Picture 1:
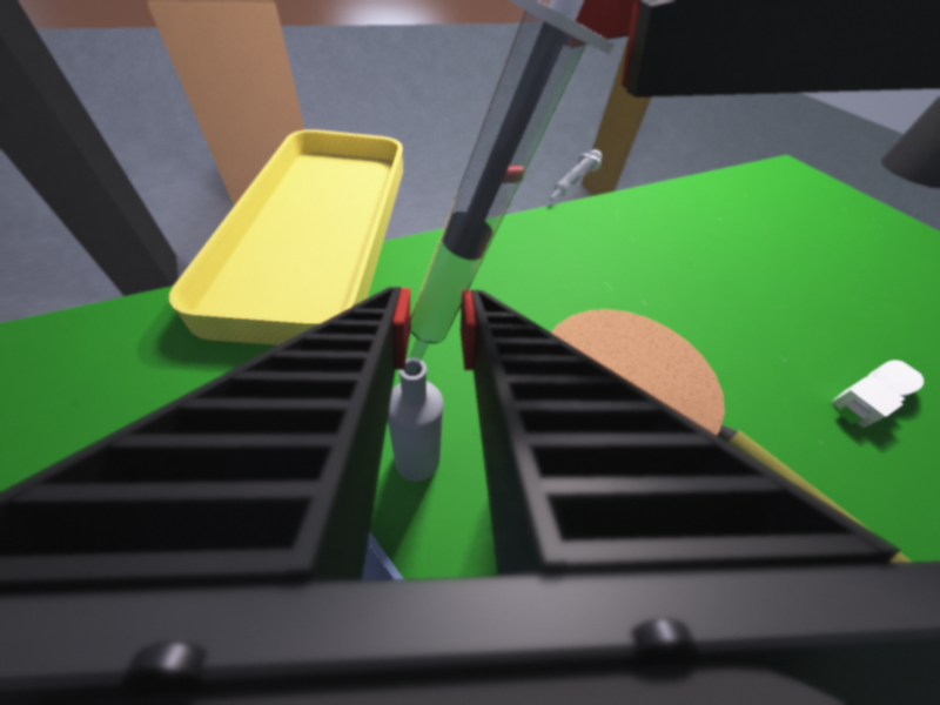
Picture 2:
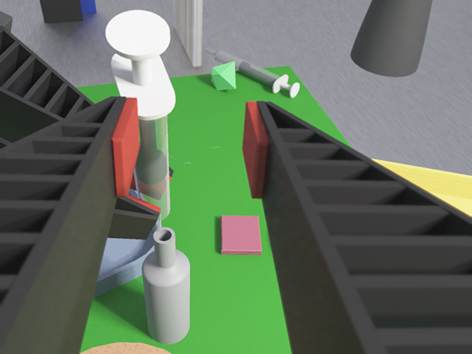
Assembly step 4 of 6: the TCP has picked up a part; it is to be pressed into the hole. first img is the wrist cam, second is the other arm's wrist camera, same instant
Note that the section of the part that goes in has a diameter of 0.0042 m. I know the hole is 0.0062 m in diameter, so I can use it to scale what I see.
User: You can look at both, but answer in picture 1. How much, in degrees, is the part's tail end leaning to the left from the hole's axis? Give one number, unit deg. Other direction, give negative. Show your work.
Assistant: Leading end at [410, 369]
50 mm back along its center line: [468, 233]
If it were straight, that would be at [402, 231]
The difference has a component of 67.3 px to the right
At about 4.54 px/mm, that's 67.3 / 4.54 = 14.8 mm
Its tail end leans asin(14.8 / 50) = 17° that way, so its leading end points to the left
=> -17
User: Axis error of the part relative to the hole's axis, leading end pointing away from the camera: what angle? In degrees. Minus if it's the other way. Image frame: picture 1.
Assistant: -3
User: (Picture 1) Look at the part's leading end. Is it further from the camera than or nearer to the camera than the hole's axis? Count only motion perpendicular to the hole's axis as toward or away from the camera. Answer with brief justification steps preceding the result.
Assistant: Picture 1: leading end at [410, 369], hole at [412, 368]
Picture 2: leading end at [156, 228], hole at [164, 235]
Let g be the gap along the axis, d the offset away from picture 1's camera, and s the offset to the right in picture 1
s ≈ -0.8 mm
In picture 1 it looks -0.4 mm out along the axis: 0.59 g + 0.81 d = -0.4
In picture 2 it looks 3.2 mm out along the axis: 0.64 g - 0.14 d - 0.75 s = 3.2
Solving: g = 3.4 mm, d = -3.0 mm
=> nearer
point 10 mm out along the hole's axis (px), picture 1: [411, 349]
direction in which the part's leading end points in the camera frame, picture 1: [-0.37, 0.65, 0.67]
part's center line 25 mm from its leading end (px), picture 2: [154, 200]
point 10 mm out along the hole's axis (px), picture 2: [163, 219]
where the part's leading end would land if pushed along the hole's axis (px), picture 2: [157, 233]
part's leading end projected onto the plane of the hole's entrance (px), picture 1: [410, 376]
